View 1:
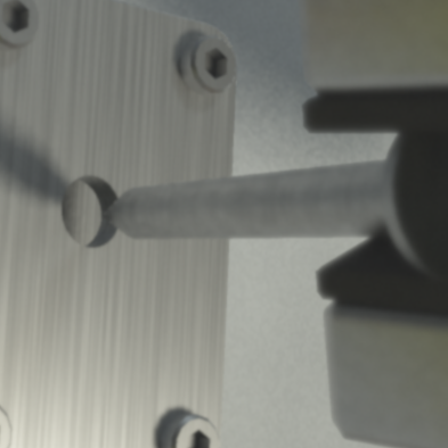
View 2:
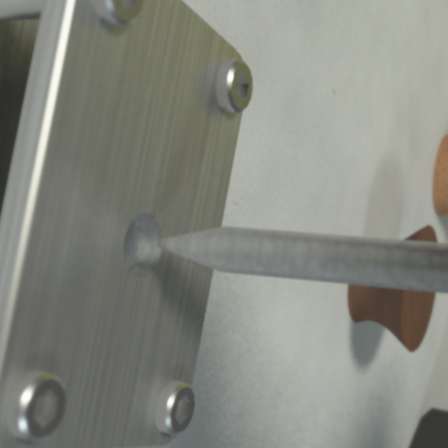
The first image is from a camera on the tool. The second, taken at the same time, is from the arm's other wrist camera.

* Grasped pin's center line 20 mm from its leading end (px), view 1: [199, 209]
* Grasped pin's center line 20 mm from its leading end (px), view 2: [330, 258]
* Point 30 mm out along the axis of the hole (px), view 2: [390, 277]
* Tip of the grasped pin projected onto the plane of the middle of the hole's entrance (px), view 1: [93, 216]
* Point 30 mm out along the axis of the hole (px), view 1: [305, 189]
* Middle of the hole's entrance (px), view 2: [143, 246]
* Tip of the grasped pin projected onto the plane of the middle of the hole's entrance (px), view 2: [142, 241]
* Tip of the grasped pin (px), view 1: [106, 215]
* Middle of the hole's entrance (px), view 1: [91, 211]
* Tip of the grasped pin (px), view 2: [158, 243]
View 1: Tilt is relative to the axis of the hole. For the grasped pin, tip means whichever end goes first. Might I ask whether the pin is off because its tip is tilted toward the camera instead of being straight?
No
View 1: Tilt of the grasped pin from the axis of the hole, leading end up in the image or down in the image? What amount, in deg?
1 deg up
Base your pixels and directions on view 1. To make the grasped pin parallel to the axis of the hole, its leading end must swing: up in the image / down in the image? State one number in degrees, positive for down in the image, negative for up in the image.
1
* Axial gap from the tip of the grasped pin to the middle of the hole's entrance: 2.3 mm
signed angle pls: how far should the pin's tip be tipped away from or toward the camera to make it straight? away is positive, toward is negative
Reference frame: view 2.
+13°
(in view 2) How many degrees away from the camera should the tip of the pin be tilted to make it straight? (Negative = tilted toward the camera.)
13°
